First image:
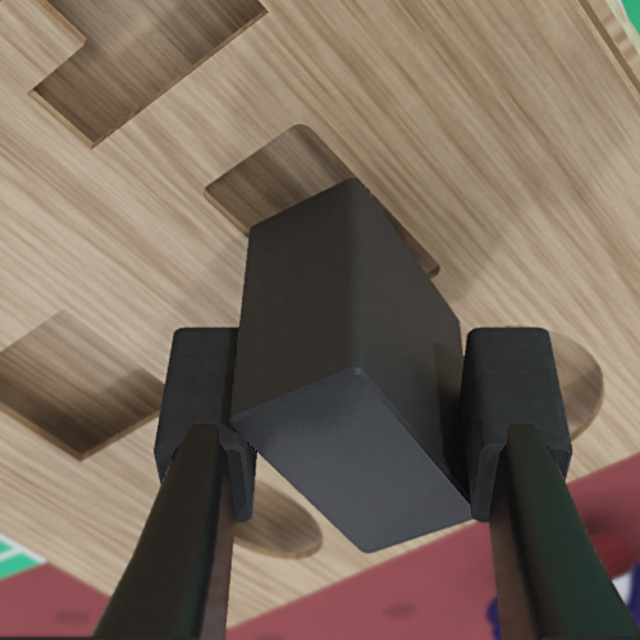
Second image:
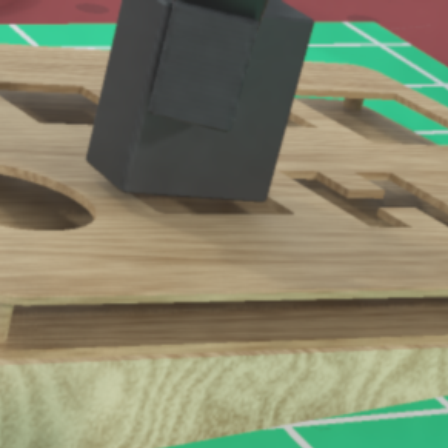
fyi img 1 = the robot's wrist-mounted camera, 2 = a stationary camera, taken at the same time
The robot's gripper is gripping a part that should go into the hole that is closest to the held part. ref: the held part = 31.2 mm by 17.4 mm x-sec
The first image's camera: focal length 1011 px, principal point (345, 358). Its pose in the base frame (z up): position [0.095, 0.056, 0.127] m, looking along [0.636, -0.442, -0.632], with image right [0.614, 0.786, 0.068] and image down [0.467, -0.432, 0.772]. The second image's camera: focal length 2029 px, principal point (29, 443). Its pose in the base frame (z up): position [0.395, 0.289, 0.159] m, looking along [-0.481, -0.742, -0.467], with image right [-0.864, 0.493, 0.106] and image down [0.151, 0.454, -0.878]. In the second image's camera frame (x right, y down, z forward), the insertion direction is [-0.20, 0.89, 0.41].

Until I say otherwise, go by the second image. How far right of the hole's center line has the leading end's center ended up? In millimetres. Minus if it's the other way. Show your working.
Leading end at (175, 182), hole at (203, 196)
Gap along the axis ≈ 2.9 mm
Pushed straight in, it lands at (172, 196)
Its miss has a component of 30.3 px left
Scale that way ≈ 5.32 px/mm
Offset = 30.3 / 5.32 = 5.7 mm
Final answer: -5.7

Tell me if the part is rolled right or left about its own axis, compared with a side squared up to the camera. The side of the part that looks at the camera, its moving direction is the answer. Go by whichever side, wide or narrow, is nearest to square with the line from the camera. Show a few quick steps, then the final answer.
Across its leading end, its midline runs from (103, 176) to (244, 187)
Square to the camera, that would run from (97, 163) to (254, 201)
So it's rolled about 31° right
Final answer: right

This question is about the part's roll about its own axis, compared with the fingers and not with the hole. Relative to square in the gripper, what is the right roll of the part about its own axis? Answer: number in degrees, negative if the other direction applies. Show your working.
Across its leading end, its midline runs from (103, 176) to (244, 187)
Square in the fingers, that would run from (97, 162) to (254, 201)
So it's rolled about 31° right
Final answer: 31

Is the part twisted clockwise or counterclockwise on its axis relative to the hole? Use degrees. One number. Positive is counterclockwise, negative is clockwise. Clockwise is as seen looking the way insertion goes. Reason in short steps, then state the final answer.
Across its leading end, its midline runs from (103, 176) to (244, 187)
Matched to the hole, that would run from (108, 180) to (239, 183)
So it's rolled about 7° clockwise
Final answer: -7

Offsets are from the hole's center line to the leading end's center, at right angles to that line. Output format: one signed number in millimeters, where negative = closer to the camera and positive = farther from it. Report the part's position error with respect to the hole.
-4.7

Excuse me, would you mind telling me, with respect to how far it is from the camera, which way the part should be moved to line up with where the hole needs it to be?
Farther from the camera

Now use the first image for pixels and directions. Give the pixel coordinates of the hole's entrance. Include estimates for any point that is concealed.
(325, 232)

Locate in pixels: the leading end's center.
(358, 277)

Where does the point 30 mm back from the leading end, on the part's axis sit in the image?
(361, 440)

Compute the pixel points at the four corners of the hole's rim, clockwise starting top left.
(197, 192), (302, 118), (445, 270), (345, 327)

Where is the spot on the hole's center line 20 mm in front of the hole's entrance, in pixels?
(323, 332)

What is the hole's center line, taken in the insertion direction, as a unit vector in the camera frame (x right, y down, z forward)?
[0.00, -0.72, 0.70]

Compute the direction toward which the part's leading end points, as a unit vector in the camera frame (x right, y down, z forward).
[0.00, -0.71, 0.70]

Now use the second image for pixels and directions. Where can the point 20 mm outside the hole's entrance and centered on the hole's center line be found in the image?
(228, 95)

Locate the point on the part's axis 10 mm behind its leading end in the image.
(188, 131)

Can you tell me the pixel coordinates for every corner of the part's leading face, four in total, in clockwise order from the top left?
(85, 161), (225, 171), (265, 202), (122, 192)

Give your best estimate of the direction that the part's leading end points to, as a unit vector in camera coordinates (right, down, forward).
[-0.20, 0.89, 0.41]

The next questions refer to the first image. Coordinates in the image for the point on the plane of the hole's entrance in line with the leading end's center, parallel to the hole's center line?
(358, 264)

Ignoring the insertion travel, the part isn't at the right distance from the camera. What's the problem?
It's too far from the camera.
